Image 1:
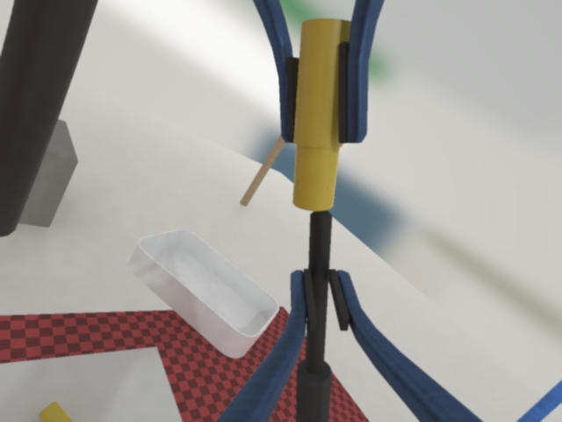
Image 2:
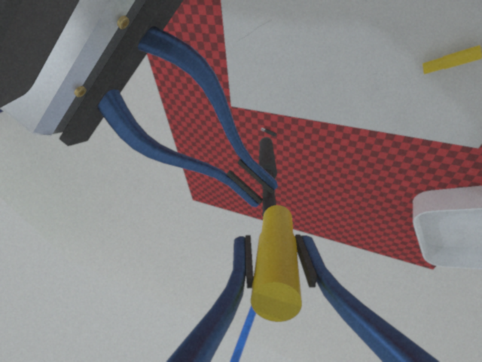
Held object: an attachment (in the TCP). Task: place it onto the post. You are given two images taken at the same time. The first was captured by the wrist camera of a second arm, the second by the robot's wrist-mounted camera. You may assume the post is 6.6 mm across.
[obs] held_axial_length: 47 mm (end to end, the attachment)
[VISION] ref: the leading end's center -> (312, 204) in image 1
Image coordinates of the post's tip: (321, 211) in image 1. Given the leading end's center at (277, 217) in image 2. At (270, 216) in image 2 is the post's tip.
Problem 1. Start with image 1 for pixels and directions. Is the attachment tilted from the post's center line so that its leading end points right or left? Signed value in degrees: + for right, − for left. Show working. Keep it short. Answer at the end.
Leading end at (312, 204)
30 mm back along its center line: (322, 97)
If it were straight, that would be at (316, 97)
The difference has a component of 6.2 px right
At about 3.78 px/mm, that's 6.2 / 3.78 = 1.6 mm
Its back end leans asin(1.6 / 30) = 3° that way, so its leading end points left
So: -3
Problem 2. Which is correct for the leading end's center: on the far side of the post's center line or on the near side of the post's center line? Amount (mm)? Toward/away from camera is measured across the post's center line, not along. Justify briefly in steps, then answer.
Image 1: leading end at (312, 204), post at (321, 211)
Image 2: leading end at (277, 217), post at (270, 216)
Let g be the gap along the axis, d the offset away from image 1's camera, and s the offset to the right in image 1
s ≈ -2.7 mm
In image 1 it looks 2.0 mm out along the axis: 0.95 g + 0.32 d = 2.0
In image 2 it looks 3.1 mm across the axis (right is positive): 0.6 d - 0.8 s = 3.1
Solving: g = 1.6 mm, d = 1.6 mm
So: far side, 1.6 mm
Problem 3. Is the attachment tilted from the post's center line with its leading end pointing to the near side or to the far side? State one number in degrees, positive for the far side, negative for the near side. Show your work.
If it were straight, the attachment would be seen about 73° from end-on
It's seen about 71° from end-on
Its back end leans 73 - 71 = 2° to the near side, so its leading end points to the far side
So: 2
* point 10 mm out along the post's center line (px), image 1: (322, 178)
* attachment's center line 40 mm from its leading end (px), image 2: (276, 284)
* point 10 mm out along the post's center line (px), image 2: (270, 228)
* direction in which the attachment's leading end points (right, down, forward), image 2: [0.13, -0.36, 0.92]
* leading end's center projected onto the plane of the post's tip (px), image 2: (277, 216)
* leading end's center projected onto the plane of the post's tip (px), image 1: (312, 209)
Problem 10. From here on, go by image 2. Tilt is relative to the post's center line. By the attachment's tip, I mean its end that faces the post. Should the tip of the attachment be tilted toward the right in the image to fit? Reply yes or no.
no
